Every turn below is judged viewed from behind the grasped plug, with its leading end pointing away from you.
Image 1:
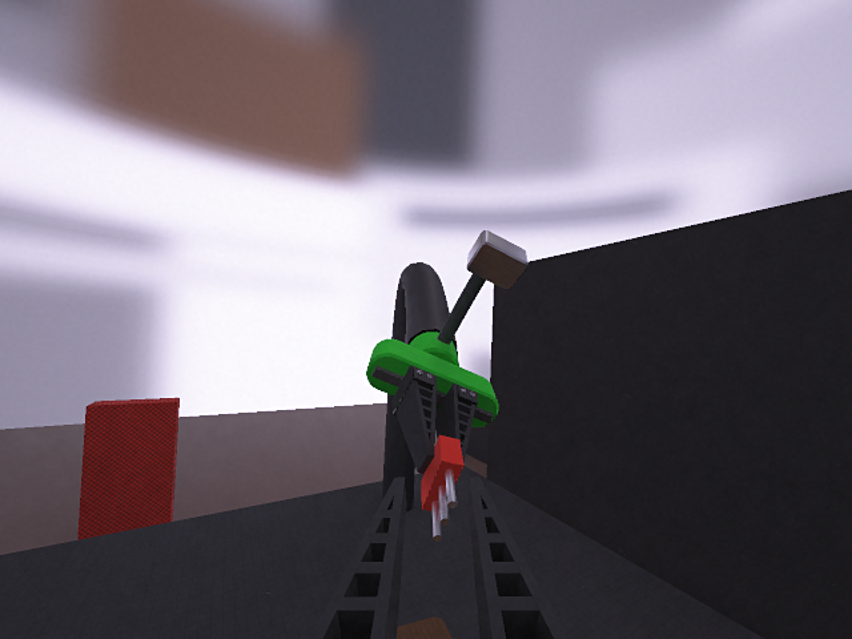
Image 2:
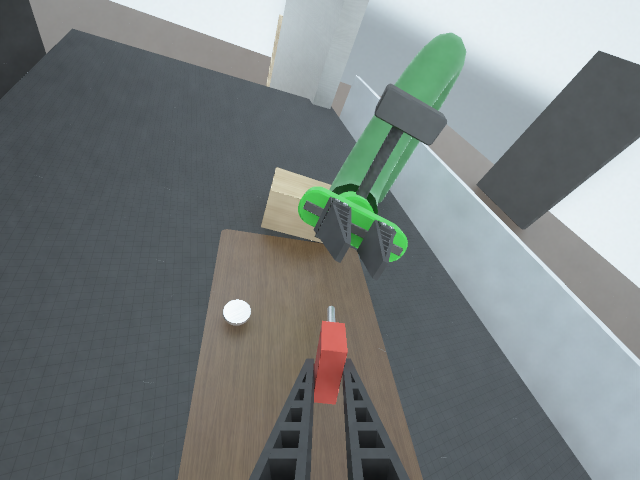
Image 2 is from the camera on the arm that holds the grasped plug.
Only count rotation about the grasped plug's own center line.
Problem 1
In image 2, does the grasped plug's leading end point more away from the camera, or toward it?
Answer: Away
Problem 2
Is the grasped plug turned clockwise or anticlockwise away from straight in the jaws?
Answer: Clockwise
